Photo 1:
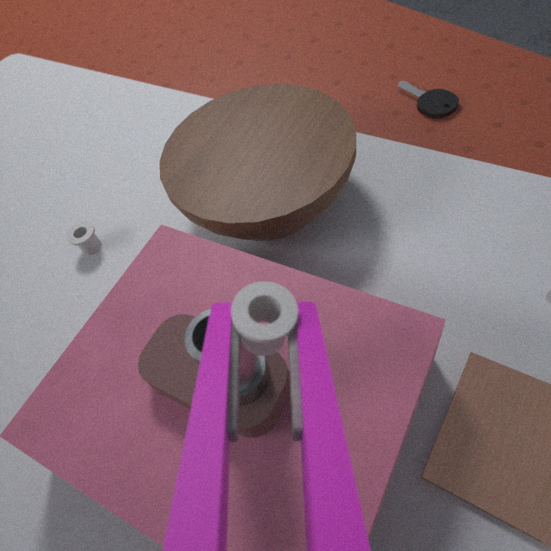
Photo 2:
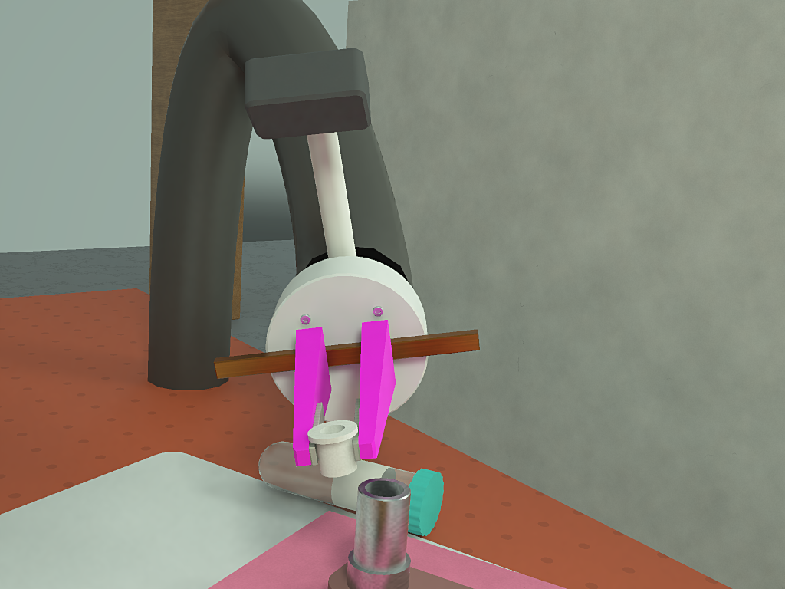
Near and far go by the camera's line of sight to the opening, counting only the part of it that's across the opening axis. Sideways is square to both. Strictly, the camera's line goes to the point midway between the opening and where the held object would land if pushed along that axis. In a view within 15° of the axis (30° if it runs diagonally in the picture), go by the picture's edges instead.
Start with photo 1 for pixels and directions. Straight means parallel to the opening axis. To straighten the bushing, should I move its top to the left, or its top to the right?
Top to the left
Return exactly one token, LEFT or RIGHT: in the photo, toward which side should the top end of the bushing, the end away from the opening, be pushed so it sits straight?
LEFT
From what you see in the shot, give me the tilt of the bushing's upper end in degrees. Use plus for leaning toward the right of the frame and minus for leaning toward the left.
11°
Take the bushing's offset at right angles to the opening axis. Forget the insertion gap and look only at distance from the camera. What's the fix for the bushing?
Move it away from the camera.
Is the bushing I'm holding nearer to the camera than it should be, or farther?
It's nearer than it should be.
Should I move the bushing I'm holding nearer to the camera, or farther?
I should move it farther.
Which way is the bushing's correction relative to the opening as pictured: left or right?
Left
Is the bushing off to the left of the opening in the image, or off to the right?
It's off to the right.
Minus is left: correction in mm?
-13.6 mm
